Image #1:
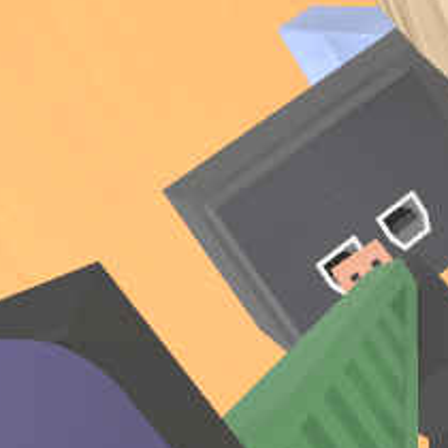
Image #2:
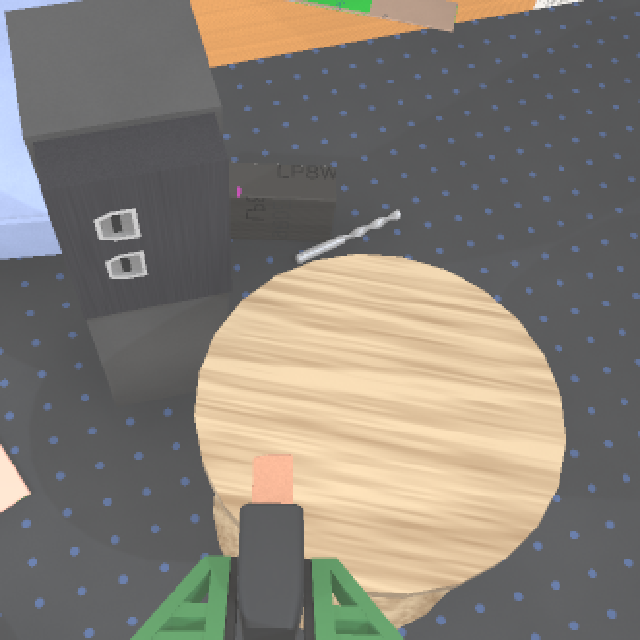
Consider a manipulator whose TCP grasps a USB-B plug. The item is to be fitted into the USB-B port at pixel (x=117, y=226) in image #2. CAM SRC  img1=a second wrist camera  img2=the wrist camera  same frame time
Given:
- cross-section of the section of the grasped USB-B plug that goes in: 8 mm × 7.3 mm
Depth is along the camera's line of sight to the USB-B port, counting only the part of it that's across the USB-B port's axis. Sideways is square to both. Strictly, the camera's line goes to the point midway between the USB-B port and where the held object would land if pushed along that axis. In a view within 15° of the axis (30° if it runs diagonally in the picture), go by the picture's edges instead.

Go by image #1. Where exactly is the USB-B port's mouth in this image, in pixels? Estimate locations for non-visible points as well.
(347, 268)

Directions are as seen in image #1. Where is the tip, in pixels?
(364, 271)

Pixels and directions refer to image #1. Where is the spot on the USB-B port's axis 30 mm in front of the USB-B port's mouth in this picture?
(396, 288)

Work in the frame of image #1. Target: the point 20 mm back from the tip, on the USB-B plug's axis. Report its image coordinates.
(413, 338)

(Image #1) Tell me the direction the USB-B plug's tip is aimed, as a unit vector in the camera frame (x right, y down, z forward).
[-0.37, -0.28, 0.88]

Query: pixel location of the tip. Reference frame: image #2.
(272, 464)

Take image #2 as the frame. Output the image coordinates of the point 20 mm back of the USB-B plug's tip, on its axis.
(271, 562)

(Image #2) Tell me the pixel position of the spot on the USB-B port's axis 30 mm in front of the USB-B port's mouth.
(138, 331)

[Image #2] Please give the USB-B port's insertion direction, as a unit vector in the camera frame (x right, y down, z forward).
[-0.25, -0.87, 0.42]

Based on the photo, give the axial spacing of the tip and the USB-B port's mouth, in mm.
72

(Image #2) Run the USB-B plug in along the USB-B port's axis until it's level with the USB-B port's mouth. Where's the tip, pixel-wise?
(196, 180)

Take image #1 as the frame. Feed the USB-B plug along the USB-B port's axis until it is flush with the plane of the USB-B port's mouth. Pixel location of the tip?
(253, 225)

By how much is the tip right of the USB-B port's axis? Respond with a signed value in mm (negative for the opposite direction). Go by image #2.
21

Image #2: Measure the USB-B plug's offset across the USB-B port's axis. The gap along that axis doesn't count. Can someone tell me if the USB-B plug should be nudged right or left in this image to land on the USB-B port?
It should be nudged left.

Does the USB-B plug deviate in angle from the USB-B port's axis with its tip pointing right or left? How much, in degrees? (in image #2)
15° right

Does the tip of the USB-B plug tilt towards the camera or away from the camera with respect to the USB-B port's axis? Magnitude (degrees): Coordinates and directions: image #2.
11° away

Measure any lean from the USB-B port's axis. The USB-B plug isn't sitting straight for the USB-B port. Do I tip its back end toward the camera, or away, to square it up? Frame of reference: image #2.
Away

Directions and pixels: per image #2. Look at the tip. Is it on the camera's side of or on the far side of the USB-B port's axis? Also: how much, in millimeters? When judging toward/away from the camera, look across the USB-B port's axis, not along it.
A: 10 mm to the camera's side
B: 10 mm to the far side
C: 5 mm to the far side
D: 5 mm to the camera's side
A

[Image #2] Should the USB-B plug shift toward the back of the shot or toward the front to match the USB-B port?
Toward the back
